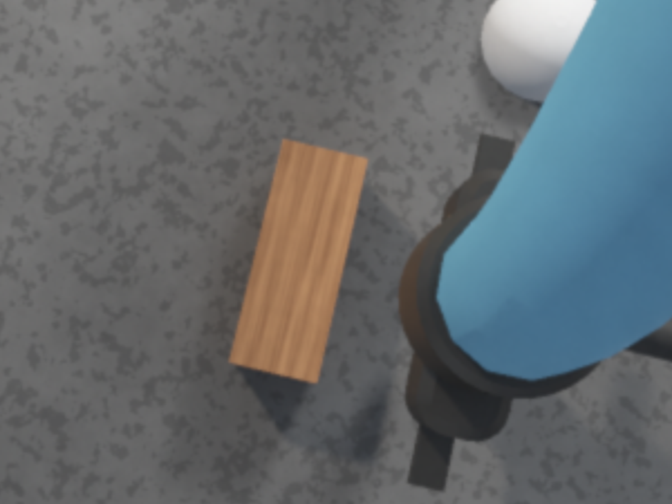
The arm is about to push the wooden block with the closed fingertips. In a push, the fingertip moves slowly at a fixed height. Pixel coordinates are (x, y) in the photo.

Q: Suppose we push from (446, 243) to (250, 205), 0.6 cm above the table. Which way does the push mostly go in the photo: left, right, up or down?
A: left

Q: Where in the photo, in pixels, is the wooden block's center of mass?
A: (298, 263)

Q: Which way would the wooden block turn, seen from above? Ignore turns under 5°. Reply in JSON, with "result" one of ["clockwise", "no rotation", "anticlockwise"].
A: {"result": "anticlockwise"}
